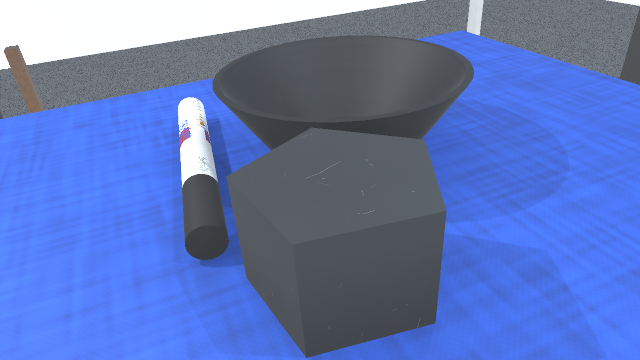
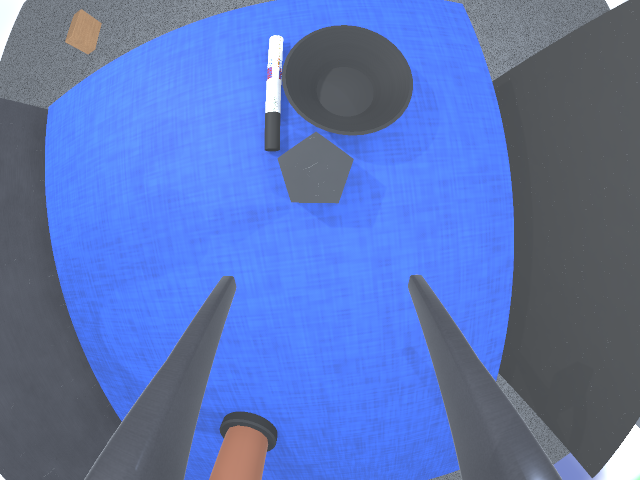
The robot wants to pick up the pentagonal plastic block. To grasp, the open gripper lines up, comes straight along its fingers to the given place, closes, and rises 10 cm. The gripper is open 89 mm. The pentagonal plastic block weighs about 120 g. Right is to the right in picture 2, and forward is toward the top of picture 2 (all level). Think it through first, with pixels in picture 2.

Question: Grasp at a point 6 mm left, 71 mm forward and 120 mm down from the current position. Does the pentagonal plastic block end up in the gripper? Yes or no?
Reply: Open fingertips: (268, 169) and (363, 168)
Their height above the table: 29 mm
Way in: clear.
The fingers overlap it by 17 mm from their tips.
Width at the pads: 64 mm
Once gripped, the pads press on it about 20° from head-on.
Weight: about 120 g
Center of mass: (315, 173)
The pads can hold that.
Answer: Yes
